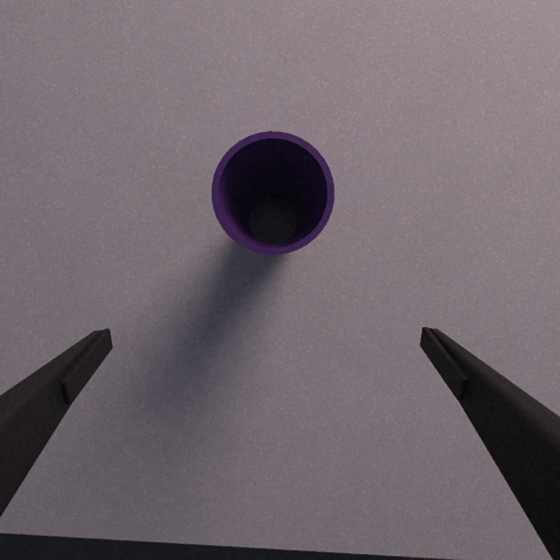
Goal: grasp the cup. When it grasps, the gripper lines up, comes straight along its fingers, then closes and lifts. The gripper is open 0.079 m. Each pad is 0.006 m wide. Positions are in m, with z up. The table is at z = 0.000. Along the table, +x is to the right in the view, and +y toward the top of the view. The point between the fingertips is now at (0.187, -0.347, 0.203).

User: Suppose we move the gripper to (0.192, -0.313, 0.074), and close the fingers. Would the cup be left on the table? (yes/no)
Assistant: yes

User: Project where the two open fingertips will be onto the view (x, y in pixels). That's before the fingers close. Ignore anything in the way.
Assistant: (210, 243) and (345, 242)

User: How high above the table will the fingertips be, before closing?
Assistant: 0.074 m

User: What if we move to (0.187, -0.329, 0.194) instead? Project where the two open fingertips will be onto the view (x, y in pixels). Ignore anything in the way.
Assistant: (126, 266) and (407, 265)

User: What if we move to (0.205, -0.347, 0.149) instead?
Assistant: (213, 315) and (412, 314)

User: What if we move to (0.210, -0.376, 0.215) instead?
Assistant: (191, 473) and (535, 468)

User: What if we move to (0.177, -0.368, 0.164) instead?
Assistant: (128, 380) and (350, 378)

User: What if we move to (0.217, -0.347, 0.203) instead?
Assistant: (228, 337) and (533, 335)

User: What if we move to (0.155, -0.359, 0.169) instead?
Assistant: (57, 355) and (288, 353)

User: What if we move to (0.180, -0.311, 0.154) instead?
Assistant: (145, 220) and (353, 220)
